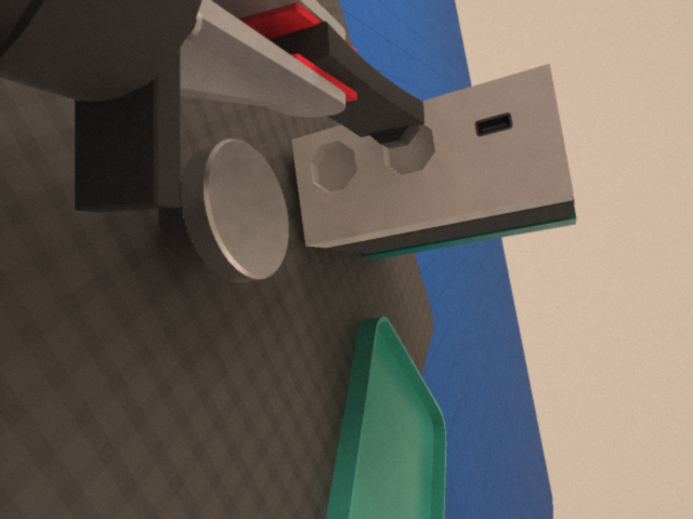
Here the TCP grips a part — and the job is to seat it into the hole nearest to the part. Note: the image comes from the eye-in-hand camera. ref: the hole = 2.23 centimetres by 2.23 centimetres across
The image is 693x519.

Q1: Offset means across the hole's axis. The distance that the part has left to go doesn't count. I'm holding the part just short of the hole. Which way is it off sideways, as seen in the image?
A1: Left.

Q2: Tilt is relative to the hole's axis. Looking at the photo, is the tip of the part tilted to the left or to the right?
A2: To the right.

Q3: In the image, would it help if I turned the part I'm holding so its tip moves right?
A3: No

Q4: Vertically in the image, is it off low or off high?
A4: High

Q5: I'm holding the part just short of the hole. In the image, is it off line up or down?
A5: up
